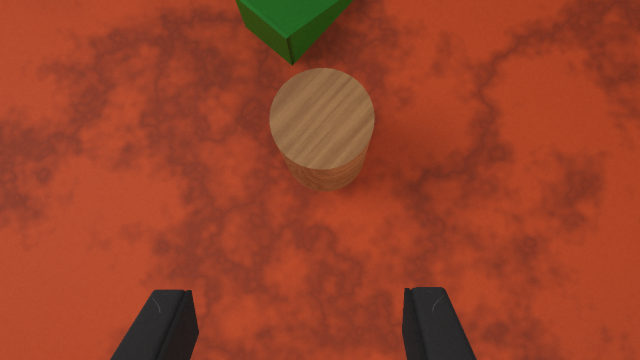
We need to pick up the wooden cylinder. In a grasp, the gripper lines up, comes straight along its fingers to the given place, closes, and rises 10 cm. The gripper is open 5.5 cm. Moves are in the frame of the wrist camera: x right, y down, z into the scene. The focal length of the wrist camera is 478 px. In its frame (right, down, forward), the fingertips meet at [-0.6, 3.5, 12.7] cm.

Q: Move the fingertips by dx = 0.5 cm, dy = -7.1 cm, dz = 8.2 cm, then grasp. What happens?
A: It's held firmly, and lifts cleanly.
